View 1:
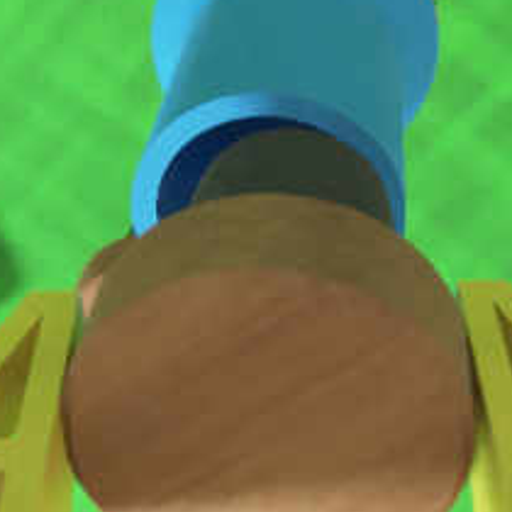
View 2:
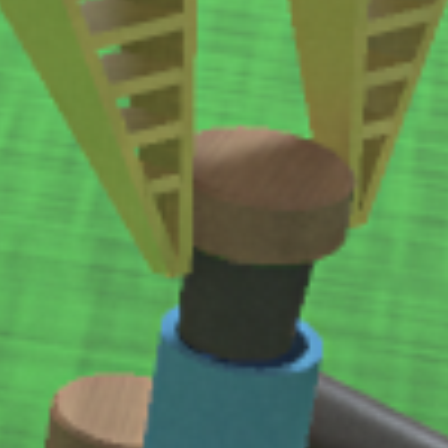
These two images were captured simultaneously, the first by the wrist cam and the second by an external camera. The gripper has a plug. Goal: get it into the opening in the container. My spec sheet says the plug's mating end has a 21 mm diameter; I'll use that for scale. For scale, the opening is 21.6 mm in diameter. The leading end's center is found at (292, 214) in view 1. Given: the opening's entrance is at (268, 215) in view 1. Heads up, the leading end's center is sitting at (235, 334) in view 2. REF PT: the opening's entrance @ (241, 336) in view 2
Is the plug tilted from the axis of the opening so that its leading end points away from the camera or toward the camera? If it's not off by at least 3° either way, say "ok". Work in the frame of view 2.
ok
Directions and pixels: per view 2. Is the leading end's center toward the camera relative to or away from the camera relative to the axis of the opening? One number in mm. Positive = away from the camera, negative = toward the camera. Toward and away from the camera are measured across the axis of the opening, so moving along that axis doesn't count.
-2
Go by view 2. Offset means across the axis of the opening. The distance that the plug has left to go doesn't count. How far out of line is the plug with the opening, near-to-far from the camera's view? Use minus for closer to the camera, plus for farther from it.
-2 mm
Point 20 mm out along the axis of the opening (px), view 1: (247, 351)
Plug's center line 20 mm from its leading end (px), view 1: (276, 353)
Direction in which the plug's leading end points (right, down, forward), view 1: [0.04, -0.47, 0.88]
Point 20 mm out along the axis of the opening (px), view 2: (260, 225)
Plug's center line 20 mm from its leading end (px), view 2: (253, 223)
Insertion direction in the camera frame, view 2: [-0.08, 0.89, 0.46]
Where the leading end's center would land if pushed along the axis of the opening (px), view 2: (233, 342)
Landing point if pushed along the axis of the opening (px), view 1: (293, 206)
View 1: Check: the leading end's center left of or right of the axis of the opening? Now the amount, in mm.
2 mm right
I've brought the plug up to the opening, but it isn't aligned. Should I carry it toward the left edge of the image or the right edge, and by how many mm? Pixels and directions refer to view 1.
The left edge, 2 mm
